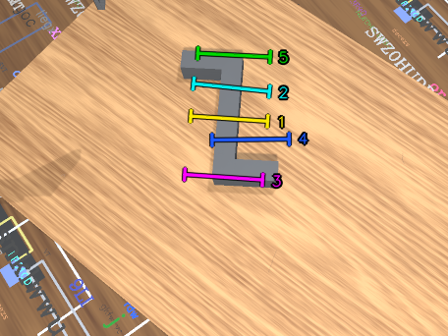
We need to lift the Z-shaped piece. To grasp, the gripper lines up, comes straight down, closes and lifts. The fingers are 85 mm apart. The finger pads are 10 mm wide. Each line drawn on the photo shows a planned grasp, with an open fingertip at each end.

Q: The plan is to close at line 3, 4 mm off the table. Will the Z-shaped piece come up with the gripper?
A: No.
